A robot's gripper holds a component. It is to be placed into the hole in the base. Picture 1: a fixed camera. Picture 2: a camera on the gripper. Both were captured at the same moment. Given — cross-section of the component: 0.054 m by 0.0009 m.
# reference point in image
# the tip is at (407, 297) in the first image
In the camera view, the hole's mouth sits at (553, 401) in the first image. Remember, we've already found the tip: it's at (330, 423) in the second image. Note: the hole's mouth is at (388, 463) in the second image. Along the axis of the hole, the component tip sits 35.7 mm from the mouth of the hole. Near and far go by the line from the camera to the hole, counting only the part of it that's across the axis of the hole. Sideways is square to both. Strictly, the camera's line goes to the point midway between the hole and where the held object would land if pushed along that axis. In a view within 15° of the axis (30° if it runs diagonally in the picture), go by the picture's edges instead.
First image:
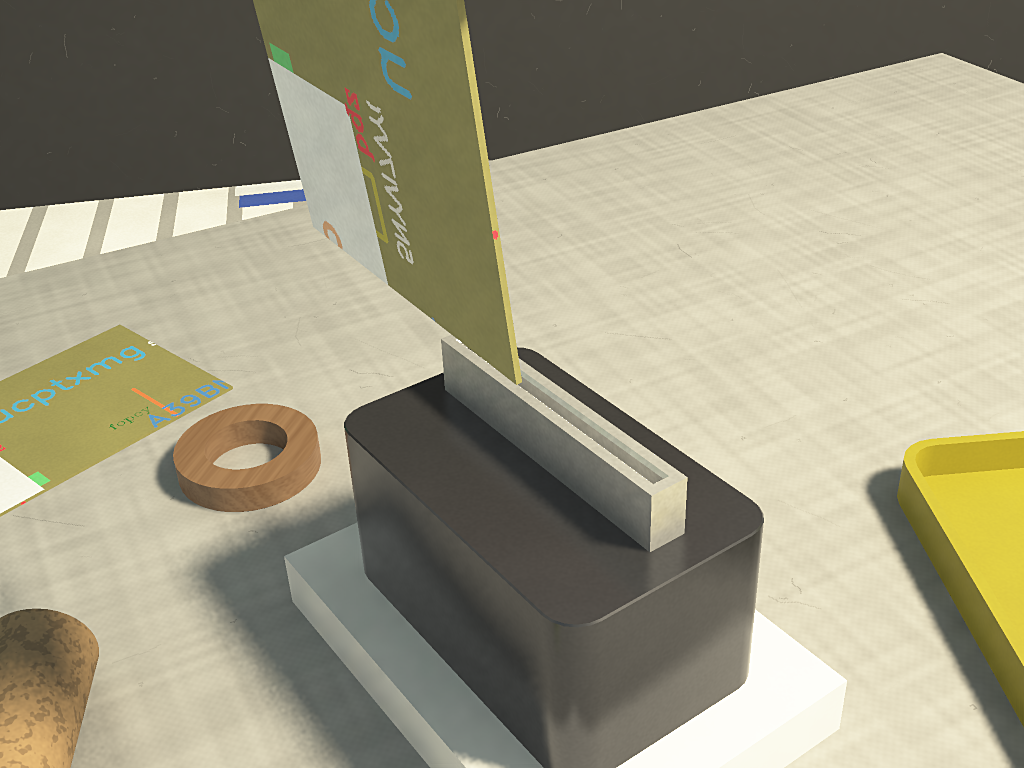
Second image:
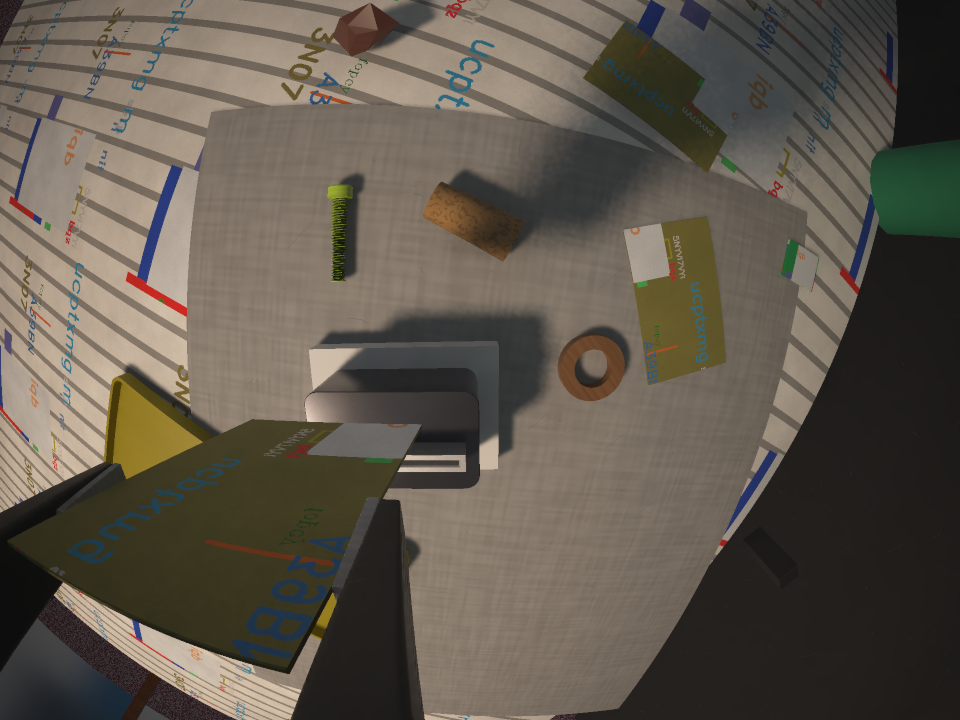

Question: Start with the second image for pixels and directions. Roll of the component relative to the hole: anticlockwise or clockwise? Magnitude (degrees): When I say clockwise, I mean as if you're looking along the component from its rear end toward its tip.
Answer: 0°
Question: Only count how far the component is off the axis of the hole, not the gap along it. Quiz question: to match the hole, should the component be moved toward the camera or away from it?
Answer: Away from it
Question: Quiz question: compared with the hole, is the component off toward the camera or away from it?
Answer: Toward it
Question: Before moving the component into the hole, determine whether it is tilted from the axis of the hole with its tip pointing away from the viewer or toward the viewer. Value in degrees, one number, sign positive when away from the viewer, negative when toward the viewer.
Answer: 5
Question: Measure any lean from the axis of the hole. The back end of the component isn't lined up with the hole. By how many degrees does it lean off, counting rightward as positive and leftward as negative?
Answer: -6°
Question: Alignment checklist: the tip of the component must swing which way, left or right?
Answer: left
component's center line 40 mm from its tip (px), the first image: (348, 29)
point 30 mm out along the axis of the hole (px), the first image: (549, 248)
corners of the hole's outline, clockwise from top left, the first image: (460, 340), (470, 336), (662, 475), (652, 480)
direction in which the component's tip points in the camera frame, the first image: [0.12, 0.77, 0.63]
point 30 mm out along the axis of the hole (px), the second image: (372, 505)
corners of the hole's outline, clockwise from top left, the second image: (322, 459), (458, 461), (458, 466), (323, 463)
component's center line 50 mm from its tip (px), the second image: (237, 491)
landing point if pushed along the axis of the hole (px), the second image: (360, 387)
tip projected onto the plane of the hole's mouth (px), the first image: (426, 494)
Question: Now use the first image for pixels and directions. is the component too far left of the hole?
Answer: yes
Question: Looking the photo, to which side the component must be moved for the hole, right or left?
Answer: Right
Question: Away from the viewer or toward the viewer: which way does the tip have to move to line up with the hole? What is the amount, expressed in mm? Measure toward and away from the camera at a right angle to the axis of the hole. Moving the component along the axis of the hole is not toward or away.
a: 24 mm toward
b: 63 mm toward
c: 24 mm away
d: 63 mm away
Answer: c
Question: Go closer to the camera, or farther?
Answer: Farther.
